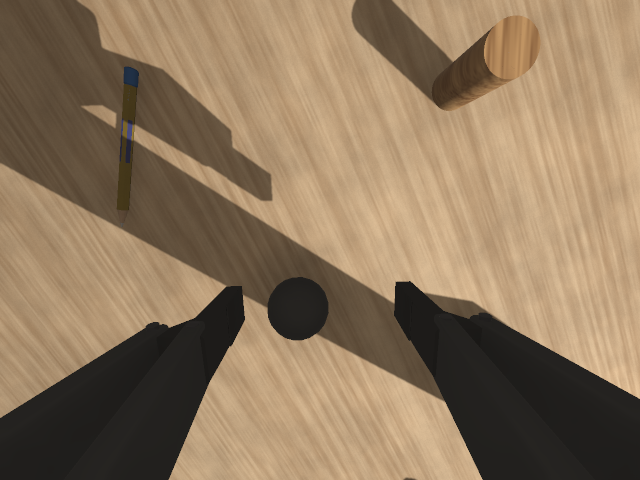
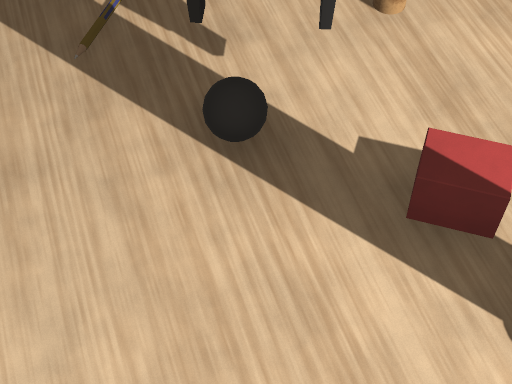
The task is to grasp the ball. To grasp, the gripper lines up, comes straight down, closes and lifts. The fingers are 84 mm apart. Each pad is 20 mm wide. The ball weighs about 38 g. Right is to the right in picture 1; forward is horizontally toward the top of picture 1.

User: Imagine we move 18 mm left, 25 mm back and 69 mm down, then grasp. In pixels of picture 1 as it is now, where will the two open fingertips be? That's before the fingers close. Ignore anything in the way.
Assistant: [246, 293] and [346, 290]

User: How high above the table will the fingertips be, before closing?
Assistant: 17 mm

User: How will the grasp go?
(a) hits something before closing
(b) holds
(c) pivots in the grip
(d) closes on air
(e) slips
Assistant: b

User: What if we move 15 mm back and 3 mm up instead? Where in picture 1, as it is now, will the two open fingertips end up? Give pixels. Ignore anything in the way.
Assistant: [243, 331] and [394, 326]

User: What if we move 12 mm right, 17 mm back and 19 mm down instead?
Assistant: [271, 314] and [401, 310]

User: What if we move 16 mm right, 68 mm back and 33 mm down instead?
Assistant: [282, 368] and [396, 365]

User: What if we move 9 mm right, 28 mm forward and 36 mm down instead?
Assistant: [269, 239] and [395, 236]
